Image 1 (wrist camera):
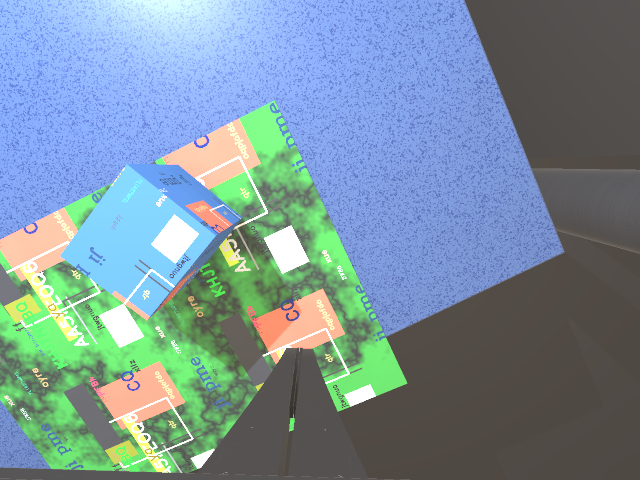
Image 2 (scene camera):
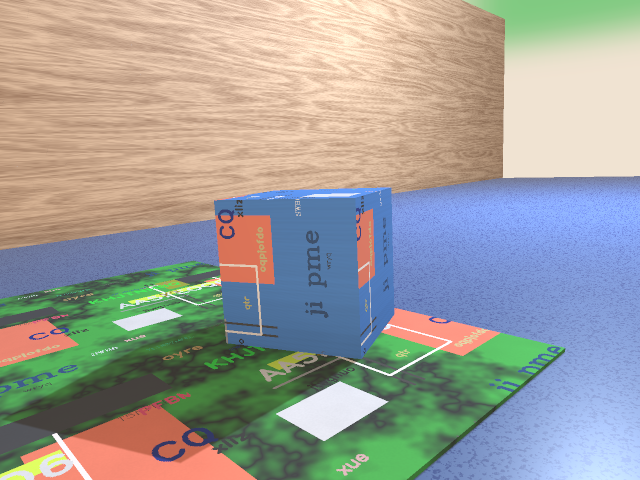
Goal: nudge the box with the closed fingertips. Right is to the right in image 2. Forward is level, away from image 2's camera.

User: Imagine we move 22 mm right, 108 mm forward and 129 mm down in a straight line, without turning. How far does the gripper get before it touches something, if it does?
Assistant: About 140 mm
